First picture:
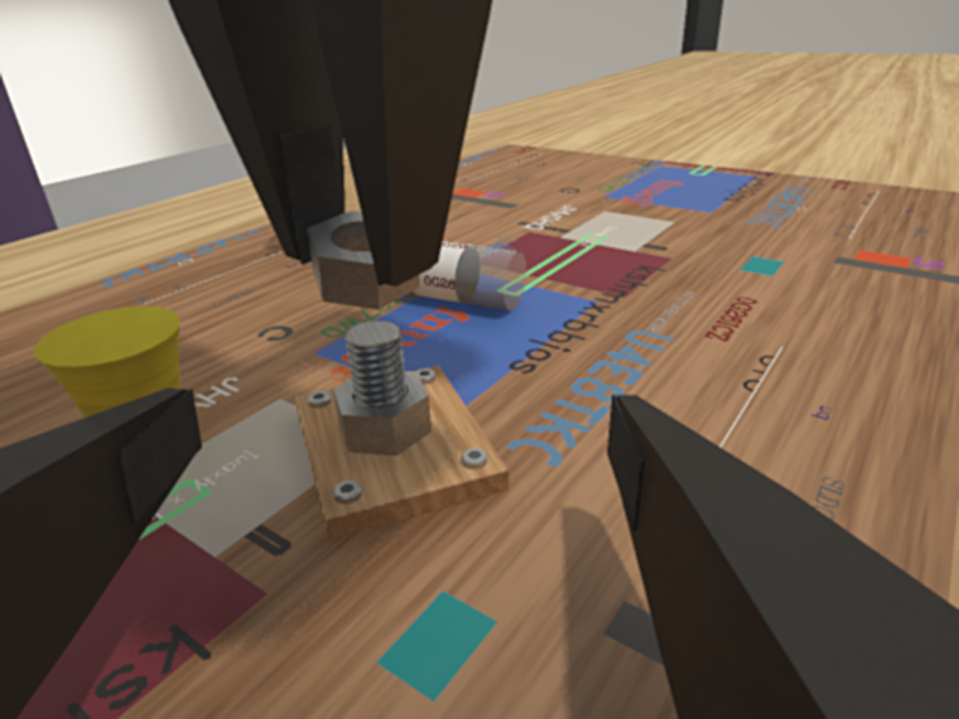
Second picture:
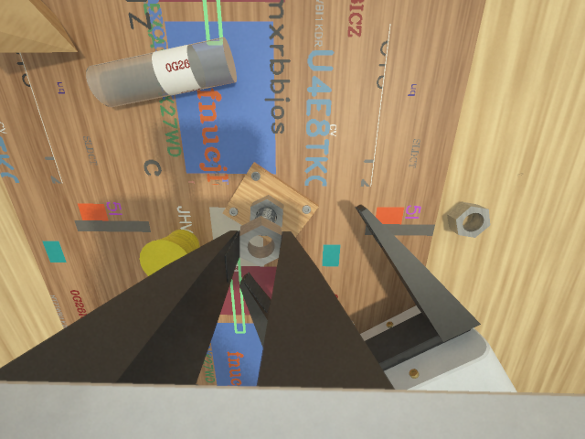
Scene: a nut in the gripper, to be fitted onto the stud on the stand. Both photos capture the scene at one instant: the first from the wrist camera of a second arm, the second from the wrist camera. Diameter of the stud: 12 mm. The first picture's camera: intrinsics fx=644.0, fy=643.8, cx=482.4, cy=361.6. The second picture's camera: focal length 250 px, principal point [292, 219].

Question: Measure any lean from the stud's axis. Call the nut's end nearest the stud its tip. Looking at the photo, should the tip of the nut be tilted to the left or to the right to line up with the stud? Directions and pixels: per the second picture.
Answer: To the right.
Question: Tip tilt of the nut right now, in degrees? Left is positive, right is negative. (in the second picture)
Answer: +11°
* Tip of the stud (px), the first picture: [372, 332]
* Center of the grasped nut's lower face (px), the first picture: [365, 280]
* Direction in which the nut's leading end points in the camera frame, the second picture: [-0.15, -0.43, 0.89]
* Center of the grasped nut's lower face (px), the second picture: [260, 236]
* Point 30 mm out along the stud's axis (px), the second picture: [254, 253]
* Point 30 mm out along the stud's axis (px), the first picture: [354, 190]
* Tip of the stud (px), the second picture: [263, 226]
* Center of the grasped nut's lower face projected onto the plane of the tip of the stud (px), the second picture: [263, 226]
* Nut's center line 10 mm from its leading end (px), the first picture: [363, 236]
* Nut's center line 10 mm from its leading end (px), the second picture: [261, 246]
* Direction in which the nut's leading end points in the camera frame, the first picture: [-0.06, 0.77, 0.63]
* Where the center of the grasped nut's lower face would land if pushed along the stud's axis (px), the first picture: [372, 332]
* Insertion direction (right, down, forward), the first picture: [0.03, 0.87, 0.49]
